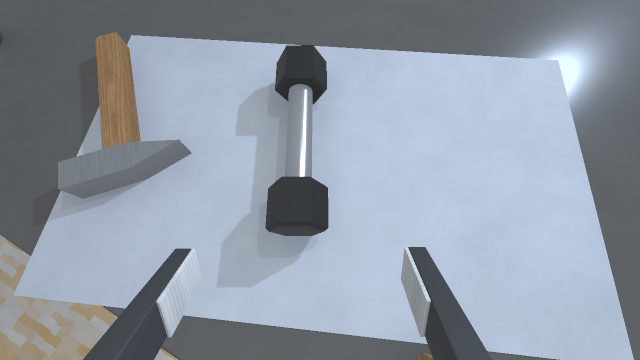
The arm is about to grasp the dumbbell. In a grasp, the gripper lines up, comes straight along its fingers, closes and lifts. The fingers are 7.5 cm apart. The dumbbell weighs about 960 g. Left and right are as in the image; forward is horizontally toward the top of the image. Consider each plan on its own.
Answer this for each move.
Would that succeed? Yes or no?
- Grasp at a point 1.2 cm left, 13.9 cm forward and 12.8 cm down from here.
Yes
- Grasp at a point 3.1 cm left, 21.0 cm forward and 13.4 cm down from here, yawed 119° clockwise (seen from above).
No
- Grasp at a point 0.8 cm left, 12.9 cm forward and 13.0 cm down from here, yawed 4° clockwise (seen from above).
Yes
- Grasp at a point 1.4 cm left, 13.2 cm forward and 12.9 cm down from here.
Yes
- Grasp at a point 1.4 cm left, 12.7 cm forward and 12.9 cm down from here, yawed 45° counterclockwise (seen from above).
No
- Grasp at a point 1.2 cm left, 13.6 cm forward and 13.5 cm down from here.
Yes
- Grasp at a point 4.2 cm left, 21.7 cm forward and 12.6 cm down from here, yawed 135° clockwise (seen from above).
No
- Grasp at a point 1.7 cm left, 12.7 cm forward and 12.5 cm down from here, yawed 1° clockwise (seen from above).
Yes
